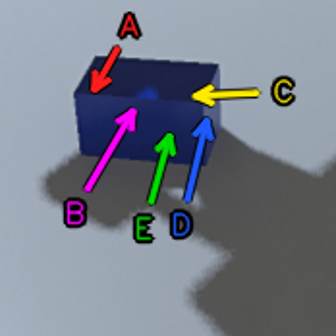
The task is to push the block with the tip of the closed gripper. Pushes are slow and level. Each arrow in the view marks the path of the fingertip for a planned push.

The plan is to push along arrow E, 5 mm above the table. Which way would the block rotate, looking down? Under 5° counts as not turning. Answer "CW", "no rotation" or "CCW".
CCW
